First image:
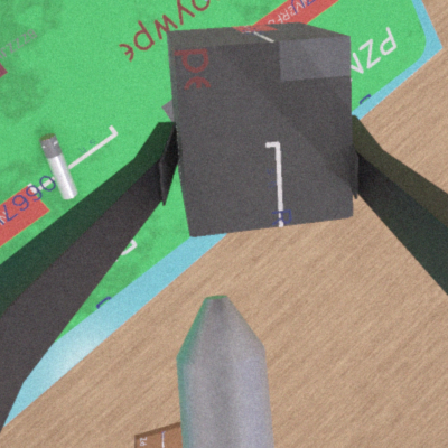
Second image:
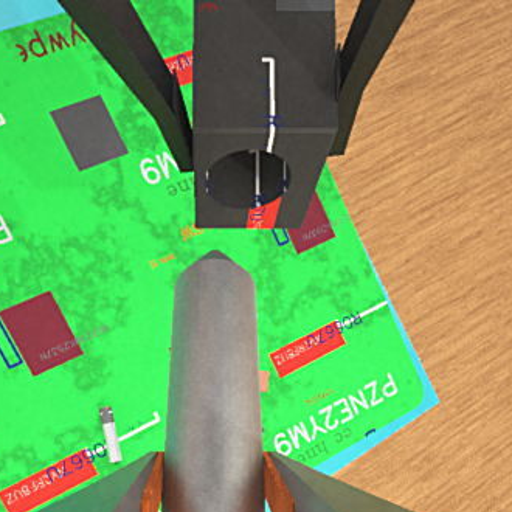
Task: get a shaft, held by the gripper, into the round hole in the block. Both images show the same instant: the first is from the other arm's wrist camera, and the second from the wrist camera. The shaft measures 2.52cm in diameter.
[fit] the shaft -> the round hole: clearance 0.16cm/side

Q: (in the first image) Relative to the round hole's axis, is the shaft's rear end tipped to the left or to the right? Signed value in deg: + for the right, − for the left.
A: 1.3

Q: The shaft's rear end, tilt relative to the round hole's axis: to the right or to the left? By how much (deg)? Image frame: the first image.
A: 1.3 deg right

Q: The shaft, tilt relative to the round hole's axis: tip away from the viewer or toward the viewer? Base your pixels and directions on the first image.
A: Away

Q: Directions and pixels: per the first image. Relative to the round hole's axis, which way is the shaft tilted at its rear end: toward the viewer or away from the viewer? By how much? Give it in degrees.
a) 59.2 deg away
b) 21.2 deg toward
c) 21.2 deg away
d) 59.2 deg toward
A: b

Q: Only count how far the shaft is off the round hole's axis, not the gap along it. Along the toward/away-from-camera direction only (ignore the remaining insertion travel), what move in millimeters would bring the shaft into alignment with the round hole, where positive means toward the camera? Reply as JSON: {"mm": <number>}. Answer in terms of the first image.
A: {"mm": -3.6}

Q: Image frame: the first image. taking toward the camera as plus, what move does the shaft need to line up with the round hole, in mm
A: -3.6 mm
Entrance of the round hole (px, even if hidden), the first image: [247, 199]
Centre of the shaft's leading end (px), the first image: [216, 297]
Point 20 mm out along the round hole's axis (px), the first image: [250, 264]
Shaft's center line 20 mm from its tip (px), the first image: [222, 370]
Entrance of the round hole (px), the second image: [247, 182]
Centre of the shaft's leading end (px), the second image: [214, 258]
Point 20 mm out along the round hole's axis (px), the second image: [248, 240]
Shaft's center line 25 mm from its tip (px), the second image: [214, 318]
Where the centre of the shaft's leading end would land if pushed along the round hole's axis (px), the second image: [214, 177]
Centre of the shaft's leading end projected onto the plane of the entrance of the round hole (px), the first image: [209, 207]
